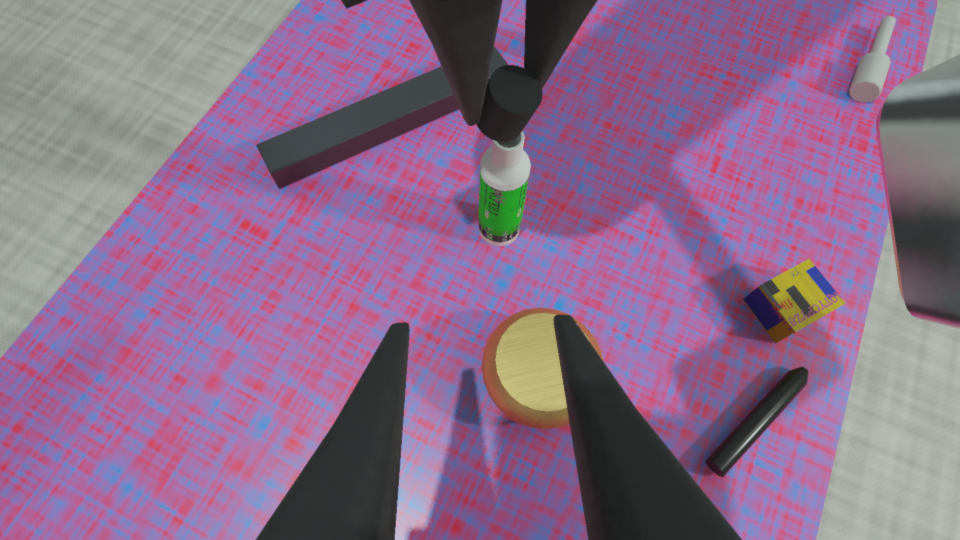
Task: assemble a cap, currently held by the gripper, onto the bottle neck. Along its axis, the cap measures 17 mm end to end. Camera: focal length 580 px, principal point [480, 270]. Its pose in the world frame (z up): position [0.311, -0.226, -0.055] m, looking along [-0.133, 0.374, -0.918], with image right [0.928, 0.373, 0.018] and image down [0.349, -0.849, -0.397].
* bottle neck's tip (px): [508, 136]
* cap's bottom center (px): [498, 119]
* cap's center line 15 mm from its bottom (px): [513, 93]
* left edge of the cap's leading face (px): [474, 113]
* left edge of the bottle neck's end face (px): [492, 135]
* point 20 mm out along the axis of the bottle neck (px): [512, 98]
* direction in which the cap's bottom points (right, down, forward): [-0.27, 0.29, 0.92]
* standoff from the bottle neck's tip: 1.01 cm
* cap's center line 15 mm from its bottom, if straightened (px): [501, 88]
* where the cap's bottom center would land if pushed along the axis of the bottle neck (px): [497, 137]
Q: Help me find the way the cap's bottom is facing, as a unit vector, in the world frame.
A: [-0.28, 0.00, -0.96]
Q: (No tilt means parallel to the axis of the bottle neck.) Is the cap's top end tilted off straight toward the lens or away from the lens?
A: Toward the lens, 4.5 degrees.
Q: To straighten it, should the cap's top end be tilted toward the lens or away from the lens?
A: Away from the lens, 4.5 degrees.
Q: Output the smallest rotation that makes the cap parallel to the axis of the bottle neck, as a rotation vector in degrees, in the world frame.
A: [0, -16, 0]
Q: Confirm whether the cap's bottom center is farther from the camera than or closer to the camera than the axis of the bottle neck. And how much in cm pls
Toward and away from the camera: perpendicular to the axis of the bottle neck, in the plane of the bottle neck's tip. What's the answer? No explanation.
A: closer, 0.08 cm
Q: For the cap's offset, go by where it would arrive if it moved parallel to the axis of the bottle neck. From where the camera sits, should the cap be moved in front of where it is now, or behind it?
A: behind
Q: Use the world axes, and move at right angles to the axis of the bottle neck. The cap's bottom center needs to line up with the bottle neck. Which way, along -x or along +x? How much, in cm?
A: +x, 0.33 cm
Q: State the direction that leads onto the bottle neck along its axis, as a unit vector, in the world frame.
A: [0.00, 0.00, -1.00]
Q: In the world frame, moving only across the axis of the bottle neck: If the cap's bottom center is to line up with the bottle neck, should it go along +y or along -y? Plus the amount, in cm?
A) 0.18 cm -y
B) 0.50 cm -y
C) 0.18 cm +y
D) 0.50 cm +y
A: C
